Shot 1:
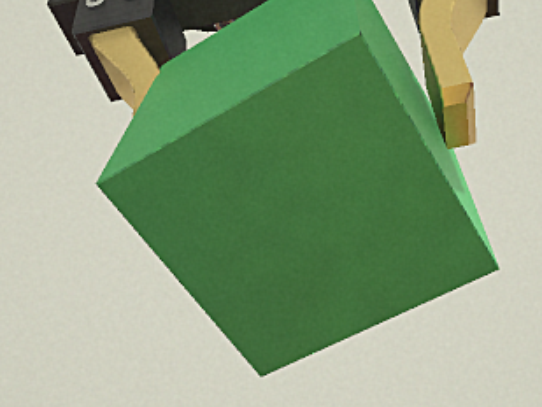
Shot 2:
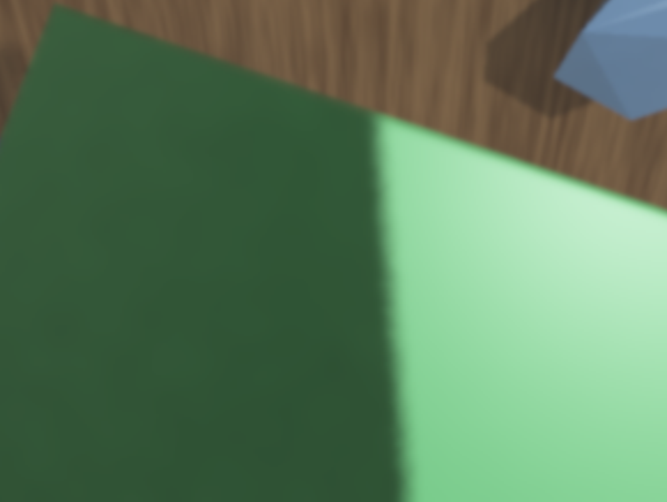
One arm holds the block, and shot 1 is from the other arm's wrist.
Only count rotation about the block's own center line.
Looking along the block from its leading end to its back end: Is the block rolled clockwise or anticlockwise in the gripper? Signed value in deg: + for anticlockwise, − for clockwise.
+18
